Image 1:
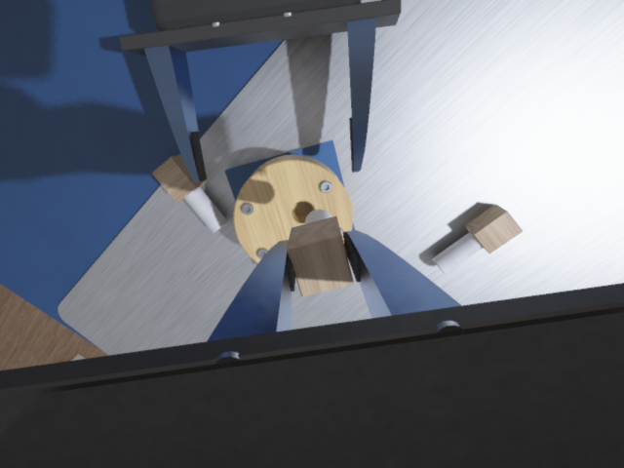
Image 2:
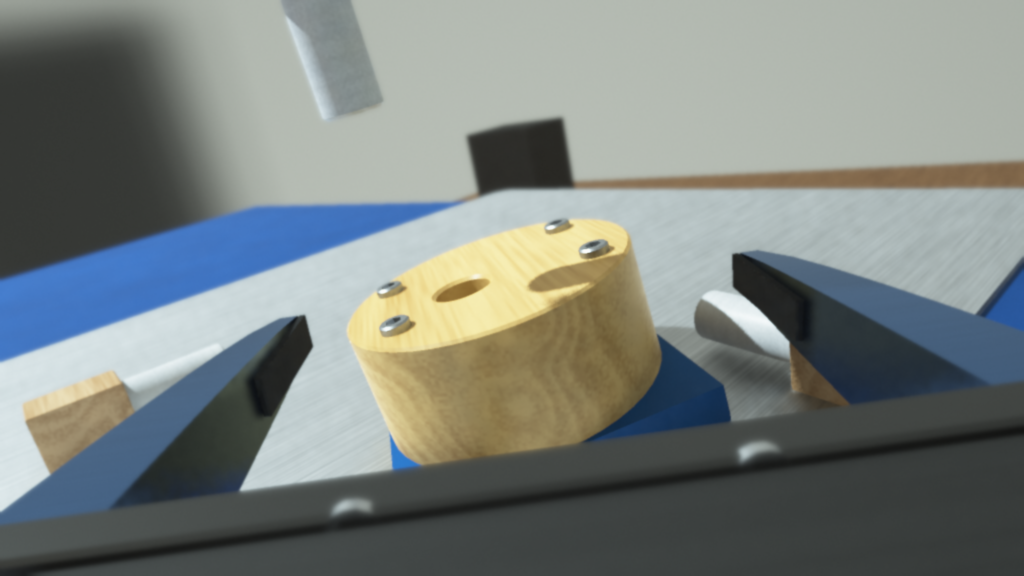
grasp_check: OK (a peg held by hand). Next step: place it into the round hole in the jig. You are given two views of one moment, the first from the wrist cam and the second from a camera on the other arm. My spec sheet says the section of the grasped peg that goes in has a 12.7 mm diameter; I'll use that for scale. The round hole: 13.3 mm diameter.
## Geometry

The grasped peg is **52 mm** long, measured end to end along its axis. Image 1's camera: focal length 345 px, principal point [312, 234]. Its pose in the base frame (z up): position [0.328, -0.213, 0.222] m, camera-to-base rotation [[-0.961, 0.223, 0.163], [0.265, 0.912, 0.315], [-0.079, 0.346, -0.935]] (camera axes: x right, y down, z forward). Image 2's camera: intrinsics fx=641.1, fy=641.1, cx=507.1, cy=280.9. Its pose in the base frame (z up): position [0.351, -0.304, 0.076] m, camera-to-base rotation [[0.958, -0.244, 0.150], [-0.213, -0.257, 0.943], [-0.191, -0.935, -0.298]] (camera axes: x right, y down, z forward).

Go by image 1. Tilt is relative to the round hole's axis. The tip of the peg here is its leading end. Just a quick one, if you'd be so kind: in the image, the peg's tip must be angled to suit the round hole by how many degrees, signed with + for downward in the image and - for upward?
-2°
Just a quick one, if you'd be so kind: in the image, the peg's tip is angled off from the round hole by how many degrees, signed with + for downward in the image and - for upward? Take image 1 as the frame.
+2°
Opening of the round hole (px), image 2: [462, 287]
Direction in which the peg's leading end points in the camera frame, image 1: [0.01, -0.29, 0.96]
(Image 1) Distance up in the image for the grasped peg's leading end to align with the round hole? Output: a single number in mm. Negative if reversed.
-7.0
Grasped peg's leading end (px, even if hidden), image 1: [319, 222]
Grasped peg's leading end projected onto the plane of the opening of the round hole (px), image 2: [430, 307]
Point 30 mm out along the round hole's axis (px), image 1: [304, 228]
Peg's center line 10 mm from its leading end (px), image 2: [337, 62]
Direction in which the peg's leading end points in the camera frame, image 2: [0.26, 0.90, 0.35]
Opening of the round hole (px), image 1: [303, 212]
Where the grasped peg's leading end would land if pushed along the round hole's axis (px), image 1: [314, 200]
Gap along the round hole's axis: 43.8 mm
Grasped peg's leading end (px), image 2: [355, 113]
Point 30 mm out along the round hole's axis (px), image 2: [416, 163]
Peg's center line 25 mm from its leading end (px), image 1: [319, 239]
